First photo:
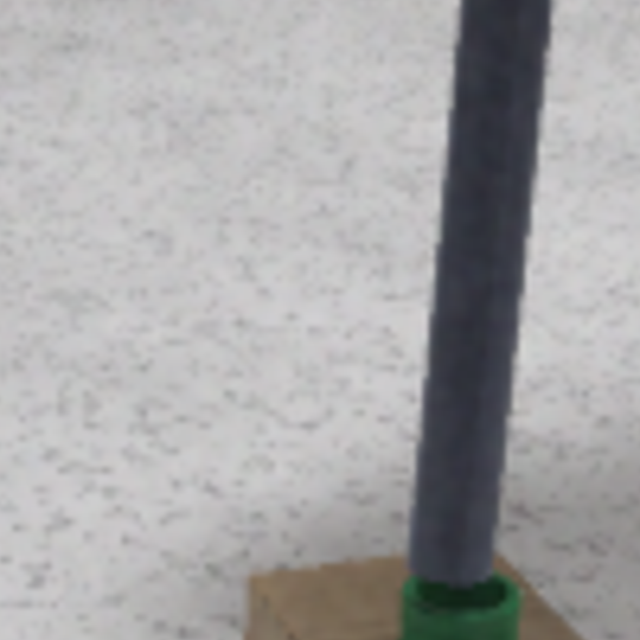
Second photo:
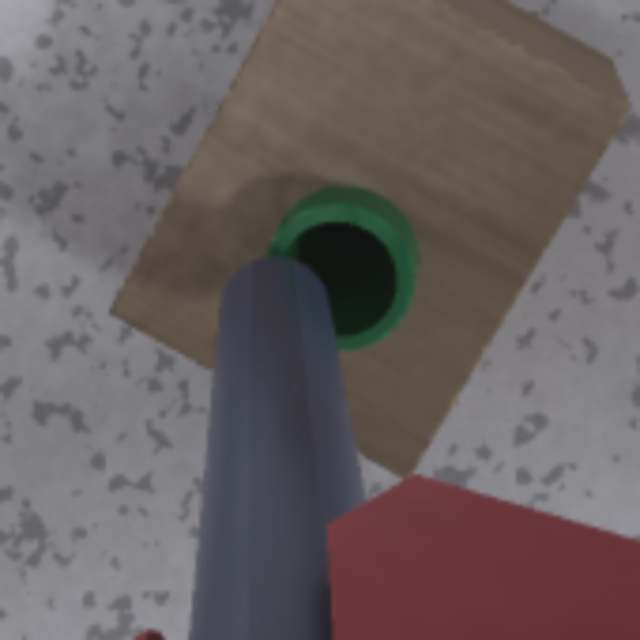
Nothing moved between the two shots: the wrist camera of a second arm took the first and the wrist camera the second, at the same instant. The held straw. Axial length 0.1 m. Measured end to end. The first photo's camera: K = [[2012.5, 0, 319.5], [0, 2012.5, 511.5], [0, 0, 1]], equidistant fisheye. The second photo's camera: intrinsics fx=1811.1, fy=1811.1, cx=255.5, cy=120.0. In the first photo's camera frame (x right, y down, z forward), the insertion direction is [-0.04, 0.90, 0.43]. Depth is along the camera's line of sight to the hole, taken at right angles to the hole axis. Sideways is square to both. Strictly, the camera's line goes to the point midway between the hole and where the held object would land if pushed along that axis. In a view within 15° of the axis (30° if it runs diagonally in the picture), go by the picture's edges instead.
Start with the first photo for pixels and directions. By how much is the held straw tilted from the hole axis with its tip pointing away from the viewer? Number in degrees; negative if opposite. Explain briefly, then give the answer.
If it were straight, the held straw would be seen about 63° from end-on
It's seen about 71° from end-on
Its tail end leans 71 - 63 = 8° away from the viewer, so its tip points toward the viewer
Answer: -8

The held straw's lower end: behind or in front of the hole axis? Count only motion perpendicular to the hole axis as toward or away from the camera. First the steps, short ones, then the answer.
The first photo: tip at [448, 569], hole at [462, 589]
The second photo: tip at [274, 310], hole at [337, 279]
Let g be the gap along the axis, d the offset away from the first photo's camera, and s the offset to the right in the first photo
s ≈ -1.6 mm
In the first photo it looks 2.0 mm out along the axis: 0.89 g + 0.46 d = 2.0
In the second photo it looks 4.4 mm out along the axis: 0.27 g - 0.79 d + 0.56 s = 4.4
Solving: g = 4.9 mm, d = -5.0 mm
Answer: In front

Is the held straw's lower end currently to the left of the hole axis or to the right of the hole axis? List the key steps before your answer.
Tip at [448, 569], hole at [462, 589]
Gap along the axis ≈ 4.9 mm
Pushed straight in, it lands at [445, 609]
Its miss has a component of 14.6 px to the left
Scale that way ≈ 9.09 px/mm
Offset = 14.6 / 9.09 = 1.6 mm
Answer: Left

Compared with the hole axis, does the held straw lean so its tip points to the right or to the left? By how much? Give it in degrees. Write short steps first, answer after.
Tip at [448, 569]
50 mm back along its center line: [496, 106]
If it were straight, that would be at [479, 117]
The difference has a component of 15.8 px to the right
At about 9.99 px/mm, that's 15.8 / 9.99 = 1.6 mm
Its tail end leans asin(1.6 / 50) = 2° that way, so its tip points to the left
Answer: 2° left
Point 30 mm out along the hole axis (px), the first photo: [480, 336]
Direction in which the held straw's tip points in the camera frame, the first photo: [-0.08, 0.95, 0.30]
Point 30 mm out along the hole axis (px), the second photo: [299, 386]
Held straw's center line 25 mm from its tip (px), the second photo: [278, 386]
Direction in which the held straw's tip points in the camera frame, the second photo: [0.00, -0.11, 0.99]
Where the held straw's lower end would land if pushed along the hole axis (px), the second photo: [281, 295]

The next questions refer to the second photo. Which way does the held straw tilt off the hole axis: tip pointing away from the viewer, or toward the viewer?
Away

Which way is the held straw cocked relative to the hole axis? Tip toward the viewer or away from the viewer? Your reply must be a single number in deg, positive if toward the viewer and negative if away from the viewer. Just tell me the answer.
-6
